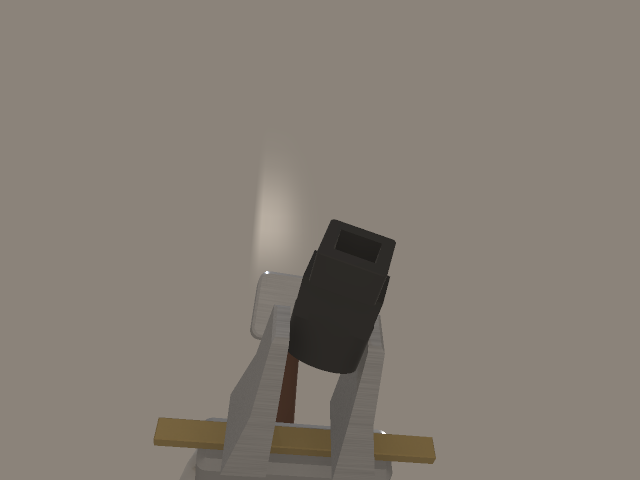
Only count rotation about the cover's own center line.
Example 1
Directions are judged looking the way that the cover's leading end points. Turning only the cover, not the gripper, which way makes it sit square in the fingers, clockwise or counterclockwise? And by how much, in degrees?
Clockwise, 16°

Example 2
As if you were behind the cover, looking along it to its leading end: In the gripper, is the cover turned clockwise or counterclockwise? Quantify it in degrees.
Counterclockwise, 16°

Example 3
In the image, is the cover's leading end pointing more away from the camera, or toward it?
Toward

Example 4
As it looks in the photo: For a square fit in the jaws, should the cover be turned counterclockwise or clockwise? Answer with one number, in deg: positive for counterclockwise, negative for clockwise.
16

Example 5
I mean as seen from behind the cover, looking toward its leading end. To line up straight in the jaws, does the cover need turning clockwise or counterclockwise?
Clockwise
